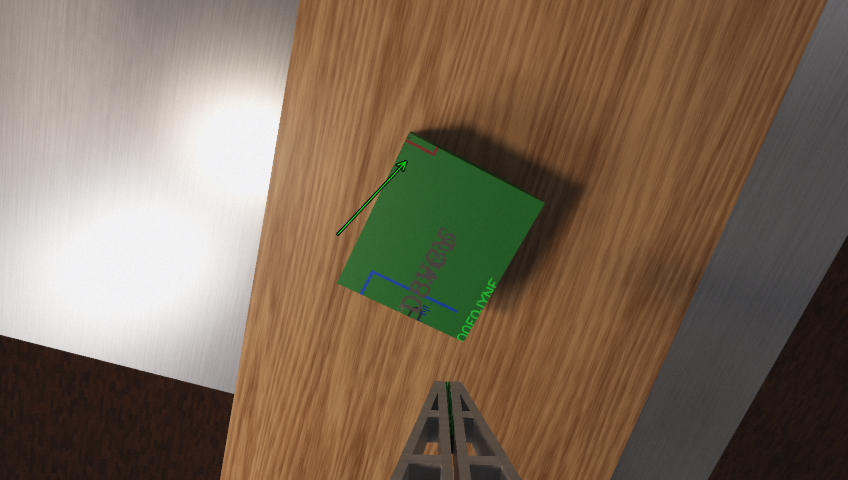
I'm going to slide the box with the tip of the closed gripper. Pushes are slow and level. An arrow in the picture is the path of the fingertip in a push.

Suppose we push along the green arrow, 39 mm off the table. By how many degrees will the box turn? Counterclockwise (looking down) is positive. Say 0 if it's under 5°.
-11

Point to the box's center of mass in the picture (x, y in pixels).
(436, 231)
